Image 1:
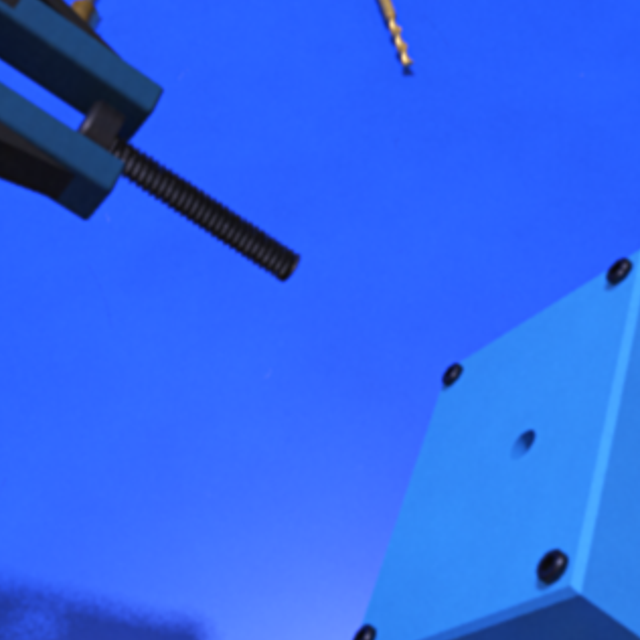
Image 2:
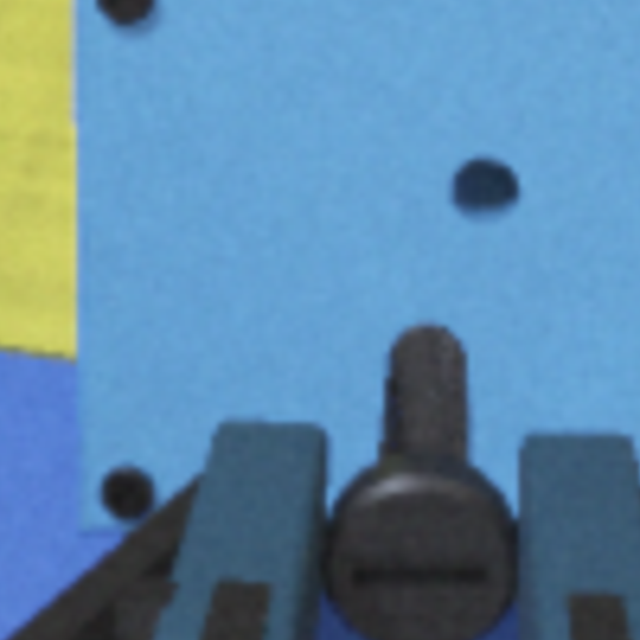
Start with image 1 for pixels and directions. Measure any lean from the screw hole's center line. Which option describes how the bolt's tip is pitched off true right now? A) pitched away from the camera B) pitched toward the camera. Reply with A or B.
A
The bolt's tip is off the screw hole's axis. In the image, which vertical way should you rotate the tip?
Down
